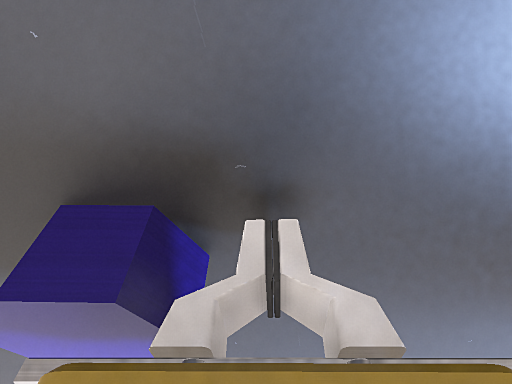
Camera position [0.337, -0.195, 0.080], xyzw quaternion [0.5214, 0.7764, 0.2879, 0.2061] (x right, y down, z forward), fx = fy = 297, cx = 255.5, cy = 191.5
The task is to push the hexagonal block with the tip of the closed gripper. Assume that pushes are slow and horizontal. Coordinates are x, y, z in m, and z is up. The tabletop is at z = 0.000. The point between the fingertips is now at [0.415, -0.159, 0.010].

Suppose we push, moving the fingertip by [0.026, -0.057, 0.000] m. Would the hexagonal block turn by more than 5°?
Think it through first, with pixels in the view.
The push goes from [272, 240] to [106, 242].
In the view, it goes mostly left.
The center of mass is at [114, 295]. Projected to the push's height, it's at [122, 274].
The push's line passes above the center of mass.
Pushing left, above the center of mass, turns it counterclockwise.
Answer: Yes

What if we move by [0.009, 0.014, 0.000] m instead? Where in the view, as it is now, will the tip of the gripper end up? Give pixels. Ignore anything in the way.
[294, 263]

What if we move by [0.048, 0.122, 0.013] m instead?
[447, 372]
